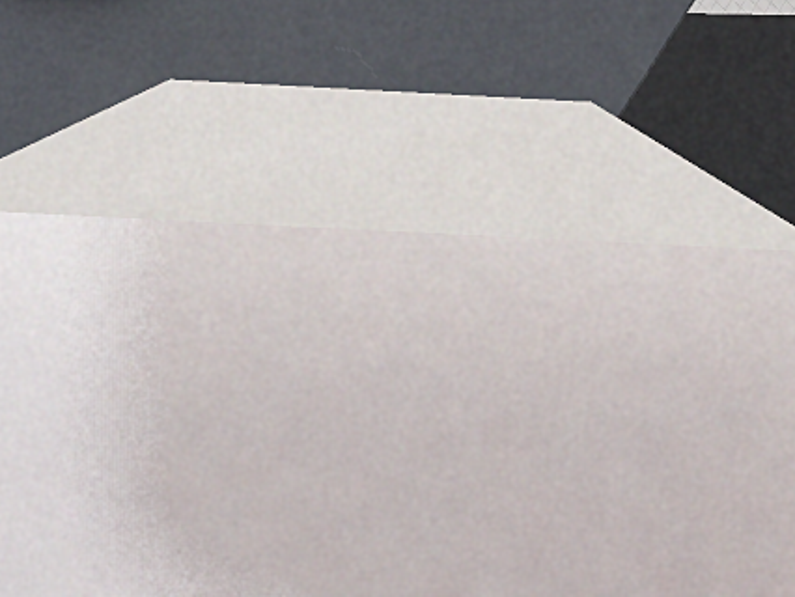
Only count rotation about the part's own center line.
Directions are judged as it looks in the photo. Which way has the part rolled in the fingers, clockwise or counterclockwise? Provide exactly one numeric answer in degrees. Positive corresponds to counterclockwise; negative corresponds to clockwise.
-4
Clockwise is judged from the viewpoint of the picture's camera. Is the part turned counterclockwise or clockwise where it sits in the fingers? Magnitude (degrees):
4 degrees clockwise
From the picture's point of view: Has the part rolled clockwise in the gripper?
yes
